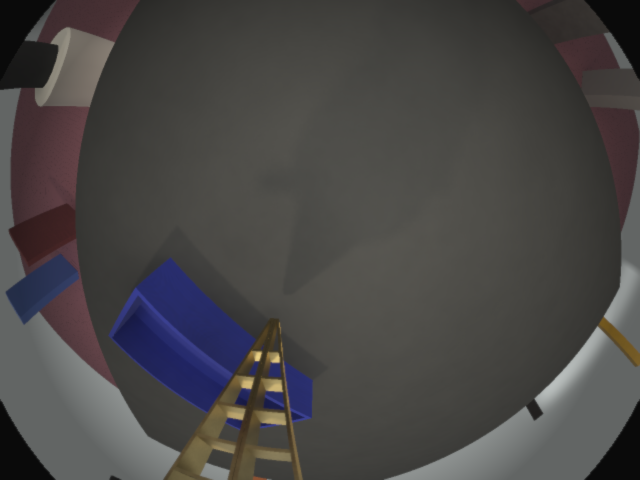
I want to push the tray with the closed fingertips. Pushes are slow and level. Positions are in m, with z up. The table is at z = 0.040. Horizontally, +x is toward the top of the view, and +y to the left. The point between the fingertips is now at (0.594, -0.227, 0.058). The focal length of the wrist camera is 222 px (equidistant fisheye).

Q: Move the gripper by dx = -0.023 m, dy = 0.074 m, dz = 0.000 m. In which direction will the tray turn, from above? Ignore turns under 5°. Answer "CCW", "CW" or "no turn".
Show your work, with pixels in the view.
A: The push goes from (275, 320) to (188, 333).
In the view, it goes mostly left.
The center of mass is at (209, 362).
The push's line passes above the center of mass.
Pushing left, above the center of mass, turns it counterclockwise.
Answer: CCW

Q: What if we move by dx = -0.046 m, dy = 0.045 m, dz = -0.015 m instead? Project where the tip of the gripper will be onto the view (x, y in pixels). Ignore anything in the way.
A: (232, 345)

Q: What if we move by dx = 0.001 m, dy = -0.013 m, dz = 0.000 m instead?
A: (295, 321)
